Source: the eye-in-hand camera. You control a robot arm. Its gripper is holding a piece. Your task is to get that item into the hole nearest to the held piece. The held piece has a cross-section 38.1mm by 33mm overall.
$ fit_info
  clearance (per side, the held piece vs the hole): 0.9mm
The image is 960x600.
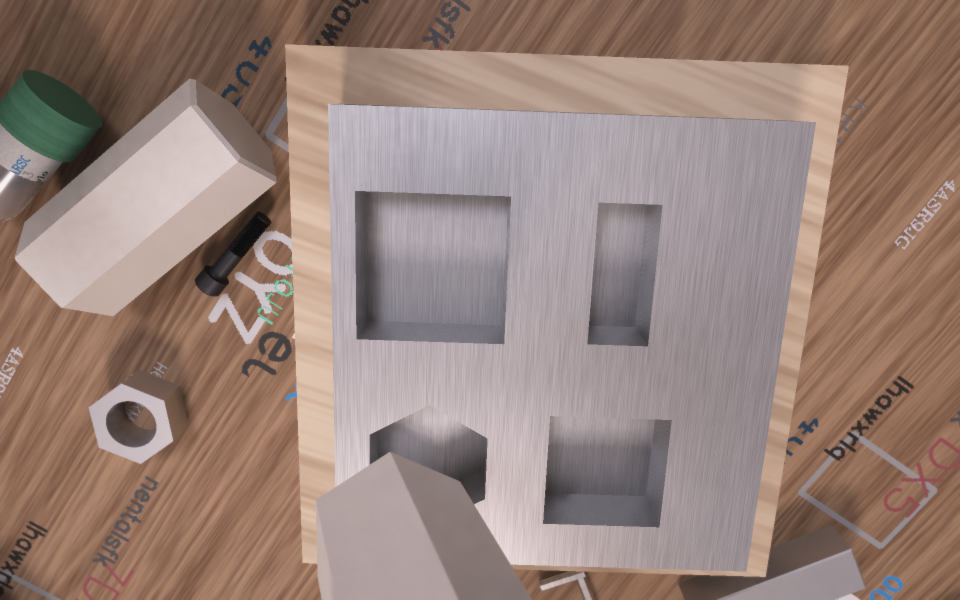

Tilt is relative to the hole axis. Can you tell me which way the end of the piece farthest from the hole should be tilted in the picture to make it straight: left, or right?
Left
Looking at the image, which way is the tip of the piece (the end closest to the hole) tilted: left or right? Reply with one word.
left
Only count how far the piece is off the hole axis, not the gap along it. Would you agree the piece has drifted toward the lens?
Yes
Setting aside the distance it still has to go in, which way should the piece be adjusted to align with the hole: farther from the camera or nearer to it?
Farther
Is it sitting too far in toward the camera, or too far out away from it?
Too far in toward the camera
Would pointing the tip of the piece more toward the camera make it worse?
No
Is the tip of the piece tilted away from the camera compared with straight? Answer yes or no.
yes
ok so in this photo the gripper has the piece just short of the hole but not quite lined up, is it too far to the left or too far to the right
too far to the left
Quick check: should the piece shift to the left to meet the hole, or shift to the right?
It should shift to the right.
